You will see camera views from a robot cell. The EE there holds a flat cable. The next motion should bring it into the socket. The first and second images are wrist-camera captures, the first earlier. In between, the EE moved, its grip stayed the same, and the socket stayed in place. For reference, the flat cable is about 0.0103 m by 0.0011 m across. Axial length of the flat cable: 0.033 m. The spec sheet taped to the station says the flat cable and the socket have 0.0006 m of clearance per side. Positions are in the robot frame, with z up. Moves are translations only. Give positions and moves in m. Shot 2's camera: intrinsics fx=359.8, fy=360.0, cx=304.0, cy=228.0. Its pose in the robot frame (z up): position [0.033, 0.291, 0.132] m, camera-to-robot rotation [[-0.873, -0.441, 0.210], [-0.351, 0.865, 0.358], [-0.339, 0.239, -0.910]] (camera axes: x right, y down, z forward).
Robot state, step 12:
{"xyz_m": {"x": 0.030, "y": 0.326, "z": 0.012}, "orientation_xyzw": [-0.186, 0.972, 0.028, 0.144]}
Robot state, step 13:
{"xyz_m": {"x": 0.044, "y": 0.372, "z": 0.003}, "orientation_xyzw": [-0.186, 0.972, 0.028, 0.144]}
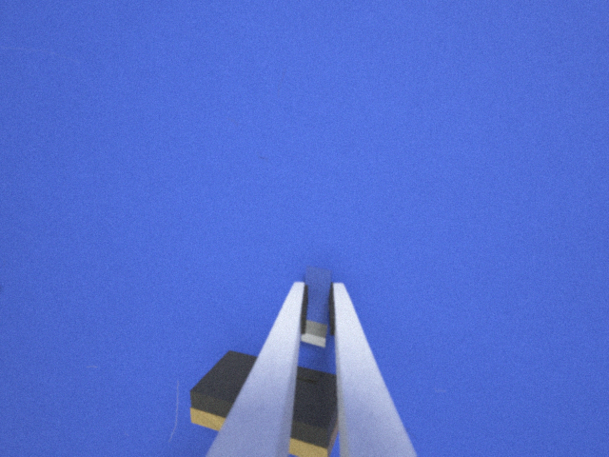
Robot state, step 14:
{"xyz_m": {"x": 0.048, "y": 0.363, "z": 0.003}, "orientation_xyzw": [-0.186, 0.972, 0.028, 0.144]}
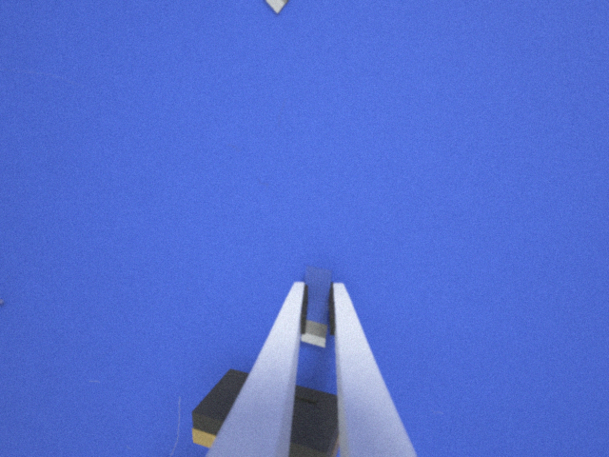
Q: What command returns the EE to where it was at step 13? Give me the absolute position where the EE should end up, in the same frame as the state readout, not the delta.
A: {"x": 0.044, "y": 0.372, "z": 0.003}
